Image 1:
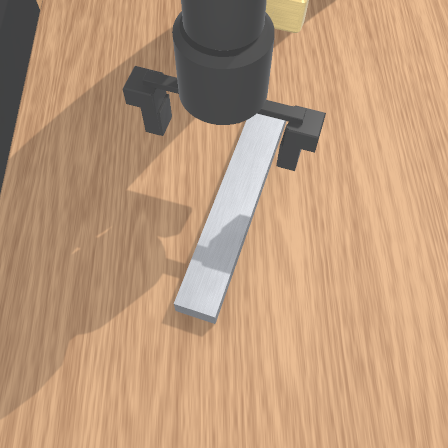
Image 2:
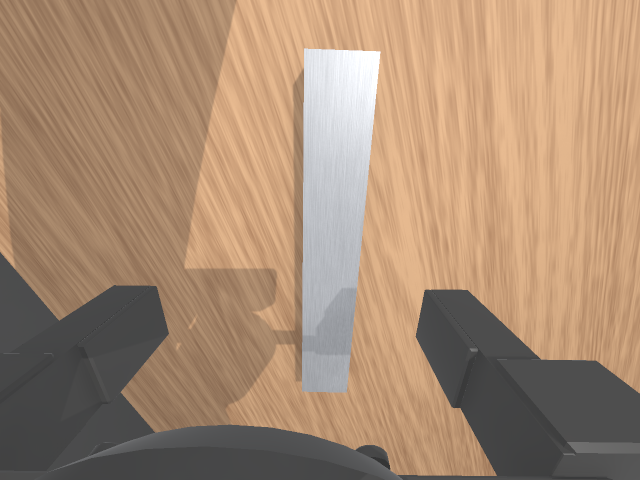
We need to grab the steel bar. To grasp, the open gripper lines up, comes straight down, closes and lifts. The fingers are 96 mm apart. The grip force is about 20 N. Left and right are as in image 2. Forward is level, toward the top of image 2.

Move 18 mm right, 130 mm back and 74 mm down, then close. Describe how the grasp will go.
It swings in the fingers, since they grip too far from its center of mass.

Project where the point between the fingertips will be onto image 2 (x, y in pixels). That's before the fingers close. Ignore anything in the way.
[329, 383]

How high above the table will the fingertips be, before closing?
9 mm
